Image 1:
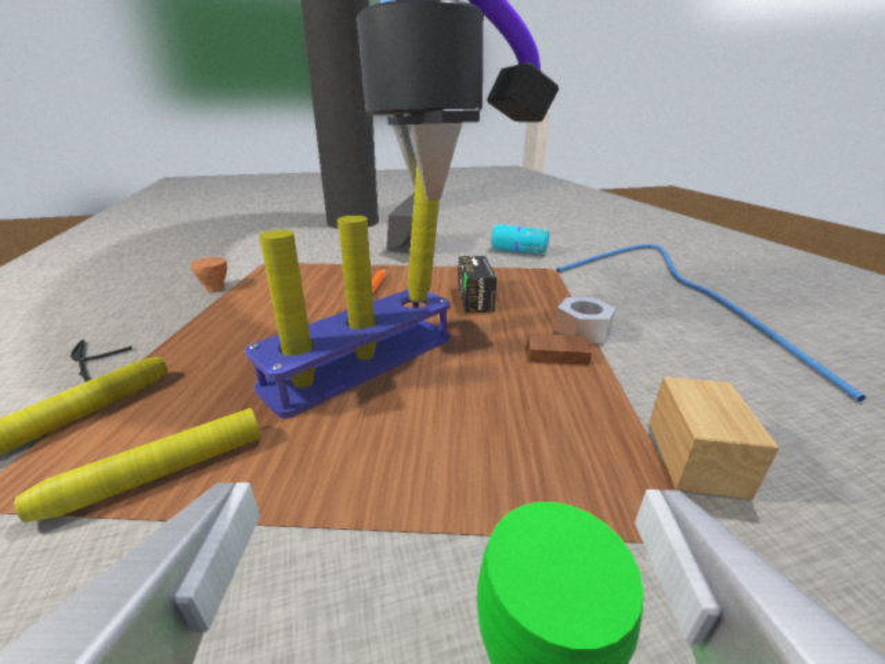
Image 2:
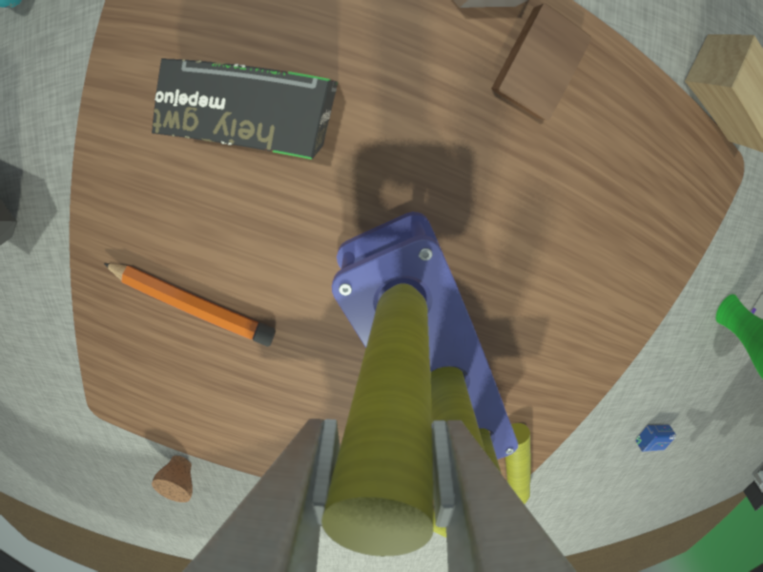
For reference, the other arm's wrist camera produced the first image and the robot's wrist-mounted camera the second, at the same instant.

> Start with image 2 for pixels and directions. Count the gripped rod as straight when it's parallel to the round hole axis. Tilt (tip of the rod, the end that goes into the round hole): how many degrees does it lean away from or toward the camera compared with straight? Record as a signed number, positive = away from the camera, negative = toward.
10°
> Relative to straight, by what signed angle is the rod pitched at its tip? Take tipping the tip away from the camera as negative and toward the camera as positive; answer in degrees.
-10°
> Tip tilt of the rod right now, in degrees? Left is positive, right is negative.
-6°
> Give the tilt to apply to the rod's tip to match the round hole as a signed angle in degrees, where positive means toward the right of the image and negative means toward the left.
-6°
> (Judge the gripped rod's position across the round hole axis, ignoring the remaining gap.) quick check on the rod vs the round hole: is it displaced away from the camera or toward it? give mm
toward the camera, 2 mm
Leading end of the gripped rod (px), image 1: (417, 299)
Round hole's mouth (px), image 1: (415, 301)
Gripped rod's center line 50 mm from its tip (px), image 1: (424, 229)
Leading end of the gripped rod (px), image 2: (403, 298)
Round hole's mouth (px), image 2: (402, 302)
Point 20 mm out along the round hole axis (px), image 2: (407, 334)
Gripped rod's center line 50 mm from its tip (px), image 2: (395, 376)
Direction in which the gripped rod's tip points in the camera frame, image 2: [0.09, -0.34, 0.93]
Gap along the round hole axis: 1 mm
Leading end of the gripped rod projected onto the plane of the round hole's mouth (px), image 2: (402, 296)
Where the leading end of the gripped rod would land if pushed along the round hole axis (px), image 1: (418, 301)
